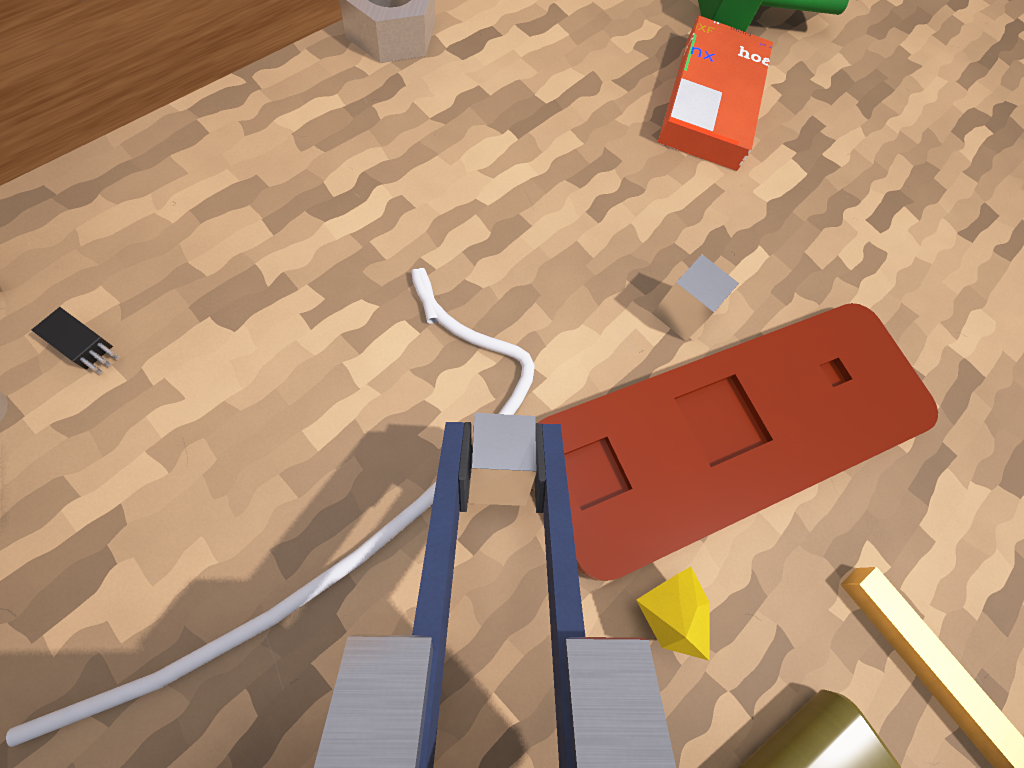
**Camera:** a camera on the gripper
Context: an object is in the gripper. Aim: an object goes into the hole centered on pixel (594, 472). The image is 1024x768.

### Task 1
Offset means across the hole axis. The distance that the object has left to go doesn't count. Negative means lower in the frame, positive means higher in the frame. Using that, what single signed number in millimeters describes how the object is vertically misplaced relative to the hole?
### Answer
-5.1 mm
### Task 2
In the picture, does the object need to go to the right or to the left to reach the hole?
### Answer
It needs to go to the right.
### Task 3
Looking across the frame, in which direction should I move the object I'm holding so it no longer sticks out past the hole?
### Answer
To the right.
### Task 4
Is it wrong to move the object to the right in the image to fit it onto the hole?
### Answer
No
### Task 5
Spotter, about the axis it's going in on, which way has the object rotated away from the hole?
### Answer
Clockwise
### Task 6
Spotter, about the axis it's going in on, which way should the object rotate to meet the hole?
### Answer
Counterclockwise
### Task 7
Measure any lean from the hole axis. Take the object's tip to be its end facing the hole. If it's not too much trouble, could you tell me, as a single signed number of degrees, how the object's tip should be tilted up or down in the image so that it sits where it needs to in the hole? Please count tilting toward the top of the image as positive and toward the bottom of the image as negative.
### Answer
+14°
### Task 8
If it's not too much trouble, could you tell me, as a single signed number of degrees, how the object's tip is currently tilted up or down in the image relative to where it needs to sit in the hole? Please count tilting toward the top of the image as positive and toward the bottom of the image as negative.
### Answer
-14°
